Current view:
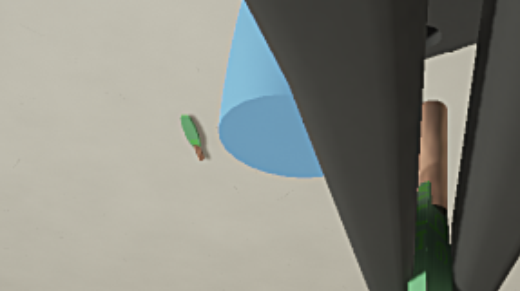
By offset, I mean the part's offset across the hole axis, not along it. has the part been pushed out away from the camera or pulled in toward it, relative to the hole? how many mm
pushed out away from the camera, 8.1 mm
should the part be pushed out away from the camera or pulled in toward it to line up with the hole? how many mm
pulled in toward the camera, 8.1 mm
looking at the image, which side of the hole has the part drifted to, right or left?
right
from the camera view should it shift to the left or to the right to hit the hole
to the left
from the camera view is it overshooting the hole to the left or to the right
to the right
